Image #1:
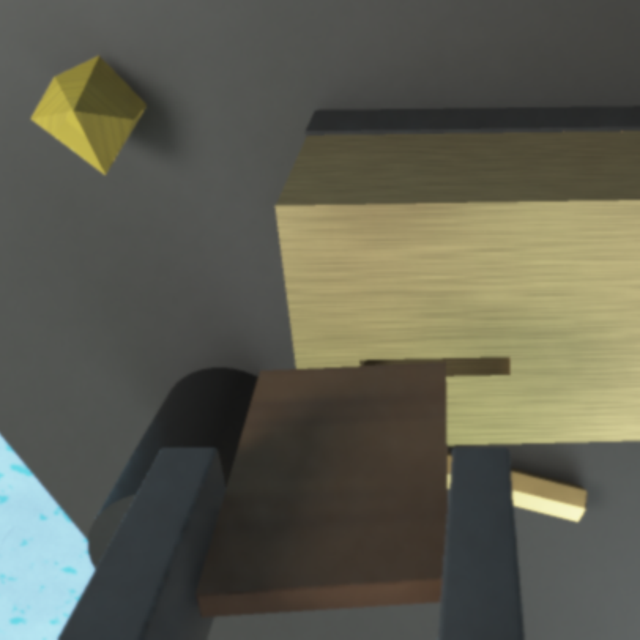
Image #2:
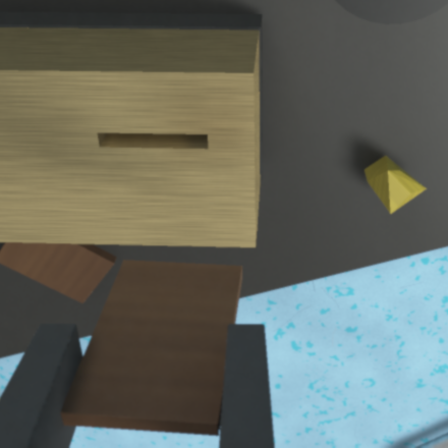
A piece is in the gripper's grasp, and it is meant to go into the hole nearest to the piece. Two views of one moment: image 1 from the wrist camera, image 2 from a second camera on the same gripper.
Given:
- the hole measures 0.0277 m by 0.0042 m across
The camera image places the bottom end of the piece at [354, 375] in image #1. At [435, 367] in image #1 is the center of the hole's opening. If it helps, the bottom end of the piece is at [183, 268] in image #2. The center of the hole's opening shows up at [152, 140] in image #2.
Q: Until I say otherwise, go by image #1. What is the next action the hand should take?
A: Tilt the piece's back end 2° to the left, pivoting on its leading end. Move the piece 13 mm to the right and 17 mm away from the viewer. Then guide it straight in.
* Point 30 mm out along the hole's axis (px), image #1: [426, 491]
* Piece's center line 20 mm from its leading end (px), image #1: [341, 475]
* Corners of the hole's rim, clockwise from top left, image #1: [359, 359], [510, 356], [510, 375], [361, 378]
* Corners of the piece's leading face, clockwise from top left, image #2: [123, 259], [242, 265], [242, 277], [125, 271]
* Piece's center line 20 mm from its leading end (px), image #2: [163, 338]
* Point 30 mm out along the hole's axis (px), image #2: [123, 214]
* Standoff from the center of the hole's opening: 25 mm
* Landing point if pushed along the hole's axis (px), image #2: [198, 201]
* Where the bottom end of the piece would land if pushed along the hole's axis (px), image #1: [373, 282]
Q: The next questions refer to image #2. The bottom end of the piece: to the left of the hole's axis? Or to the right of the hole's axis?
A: Right
